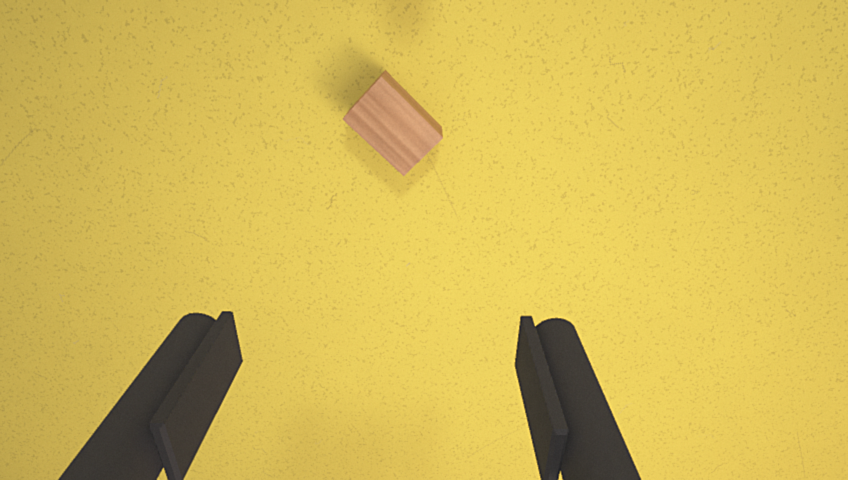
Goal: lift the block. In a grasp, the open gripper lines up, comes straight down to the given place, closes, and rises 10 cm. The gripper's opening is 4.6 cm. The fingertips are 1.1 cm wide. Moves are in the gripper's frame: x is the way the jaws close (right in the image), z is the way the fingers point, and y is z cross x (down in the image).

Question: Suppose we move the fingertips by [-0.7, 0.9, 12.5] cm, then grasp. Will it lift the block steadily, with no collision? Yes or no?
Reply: No
